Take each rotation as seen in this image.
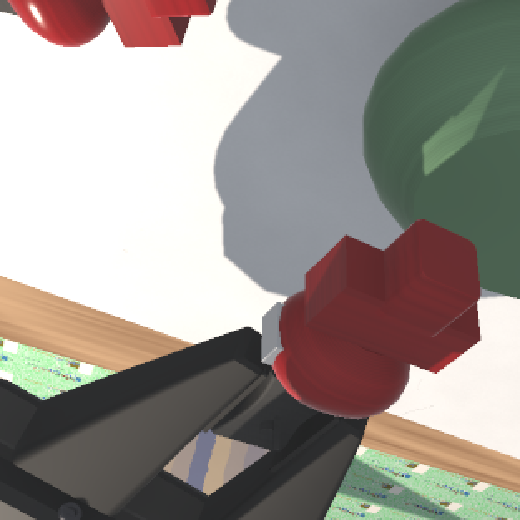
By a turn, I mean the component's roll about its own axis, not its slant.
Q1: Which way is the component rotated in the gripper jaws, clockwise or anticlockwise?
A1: anticlockwise
